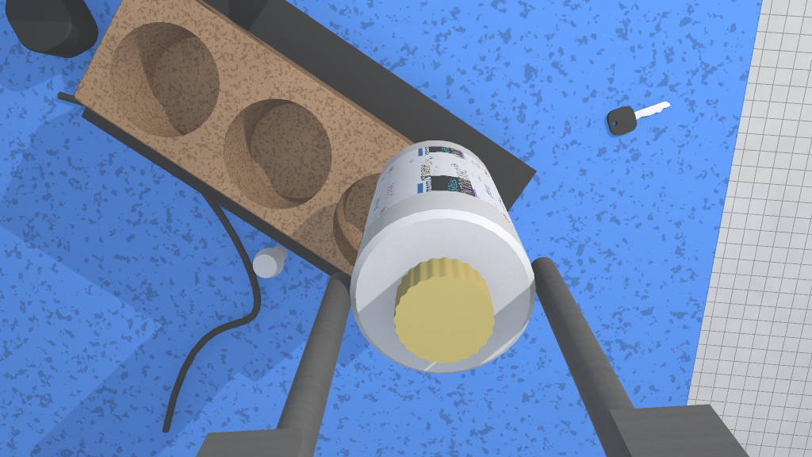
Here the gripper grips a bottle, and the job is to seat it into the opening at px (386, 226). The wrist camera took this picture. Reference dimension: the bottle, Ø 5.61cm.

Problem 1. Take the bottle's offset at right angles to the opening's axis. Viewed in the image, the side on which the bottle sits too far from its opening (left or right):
Right
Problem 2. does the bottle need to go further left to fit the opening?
yes
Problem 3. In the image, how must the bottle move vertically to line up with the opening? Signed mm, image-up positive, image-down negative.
-21.4 mm
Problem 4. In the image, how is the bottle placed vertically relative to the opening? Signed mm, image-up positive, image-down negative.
+21.4 mm
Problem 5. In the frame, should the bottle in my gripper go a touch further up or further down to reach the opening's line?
down
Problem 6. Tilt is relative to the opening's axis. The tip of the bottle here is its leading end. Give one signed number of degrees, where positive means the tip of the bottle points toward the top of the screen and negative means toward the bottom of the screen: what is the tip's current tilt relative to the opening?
11
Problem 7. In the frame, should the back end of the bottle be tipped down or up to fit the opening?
up
